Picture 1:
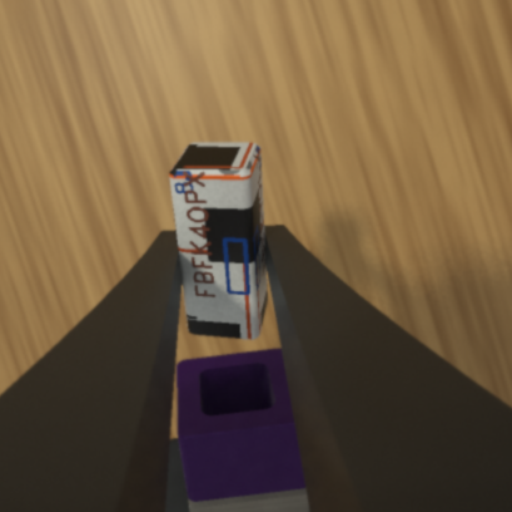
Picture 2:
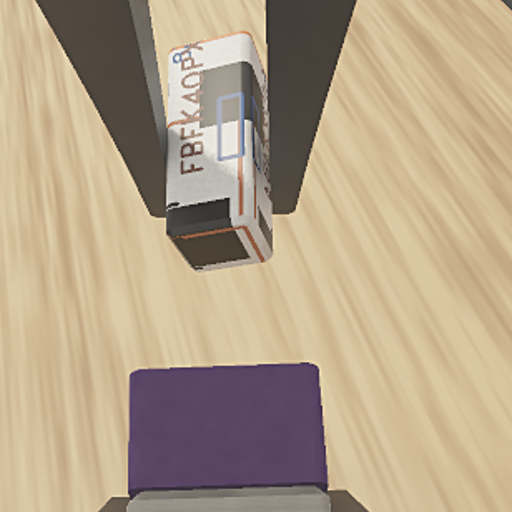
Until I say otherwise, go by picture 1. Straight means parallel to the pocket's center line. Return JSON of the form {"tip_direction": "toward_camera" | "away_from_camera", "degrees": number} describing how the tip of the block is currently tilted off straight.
{"tip_direction": "away_from_camera", "degrees": 5}
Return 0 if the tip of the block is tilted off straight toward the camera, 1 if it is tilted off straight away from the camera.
1
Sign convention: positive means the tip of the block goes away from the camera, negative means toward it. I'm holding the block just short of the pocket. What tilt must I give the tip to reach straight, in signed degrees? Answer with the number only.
-5
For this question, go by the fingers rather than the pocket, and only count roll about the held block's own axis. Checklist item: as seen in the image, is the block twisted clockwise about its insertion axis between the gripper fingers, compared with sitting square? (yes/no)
Yes
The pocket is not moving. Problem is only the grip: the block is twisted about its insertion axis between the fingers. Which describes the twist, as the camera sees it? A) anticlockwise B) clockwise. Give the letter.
B
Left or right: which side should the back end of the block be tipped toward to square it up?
Left
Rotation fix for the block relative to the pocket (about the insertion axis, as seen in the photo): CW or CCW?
CCW
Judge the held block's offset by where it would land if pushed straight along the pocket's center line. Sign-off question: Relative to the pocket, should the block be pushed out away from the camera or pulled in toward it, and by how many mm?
Out away from the camera, 9 mm
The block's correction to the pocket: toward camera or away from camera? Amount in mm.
Away from camera, 9 mm.
